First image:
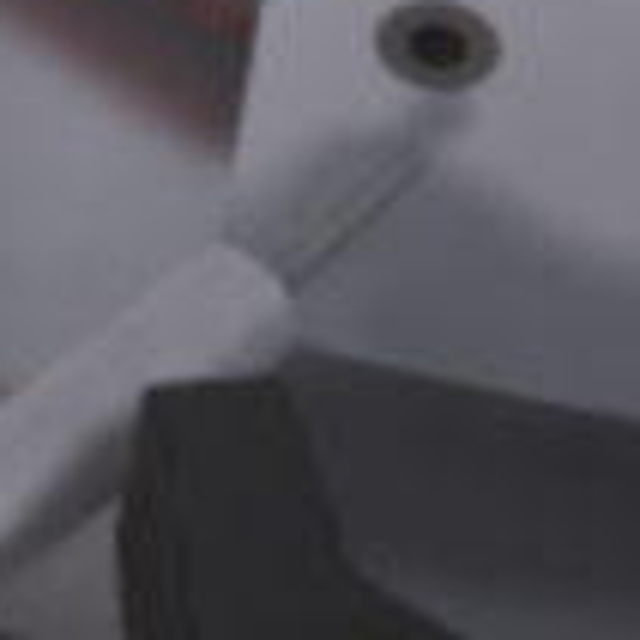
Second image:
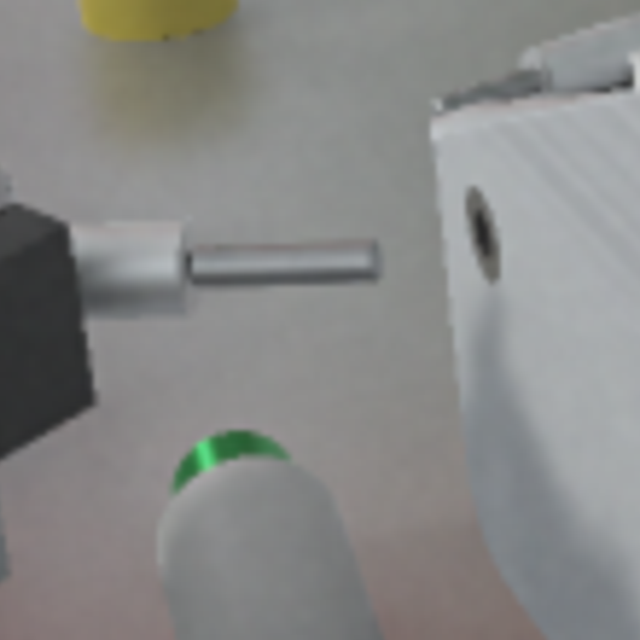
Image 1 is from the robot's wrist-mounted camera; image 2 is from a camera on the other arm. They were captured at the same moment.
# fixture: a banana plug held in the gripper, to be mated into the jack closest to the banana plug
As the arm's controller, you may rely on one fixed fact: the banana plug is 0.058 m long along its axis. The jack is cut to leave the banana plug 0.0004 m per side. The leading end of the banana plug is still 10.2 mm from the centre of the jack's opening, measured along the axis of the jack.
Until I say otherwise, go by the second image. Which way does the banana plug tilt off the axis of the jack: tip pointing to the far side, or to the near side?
near side

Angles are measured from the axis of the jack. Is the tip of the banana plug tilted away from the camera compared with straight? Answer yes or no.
no

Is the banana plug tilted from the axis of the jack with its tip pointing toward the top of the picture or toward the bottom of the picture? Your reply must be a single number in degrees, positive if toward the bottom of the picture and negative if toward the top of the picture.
11

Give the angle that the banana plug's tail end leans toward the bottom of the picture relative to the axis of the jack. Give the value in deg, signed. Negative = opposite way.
-11
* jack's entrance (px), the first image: [437, 46]
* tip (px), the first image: [411, 148]
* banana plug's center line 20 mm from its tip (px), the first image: [222, 317]
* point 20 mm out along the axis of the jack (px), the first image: [382, 250]
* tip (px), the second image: [380, 261]
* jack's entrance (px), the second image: [483, 234]
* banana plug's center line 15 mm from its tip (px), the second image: [221, 267]
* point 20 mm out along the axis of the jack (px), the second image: [278, 282]
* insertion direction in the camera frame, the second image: [0.93, -0.22, 0.31]
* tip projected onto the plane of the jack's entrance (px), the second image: [484, 237]
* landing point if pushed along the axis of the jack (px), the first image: [437, 49]
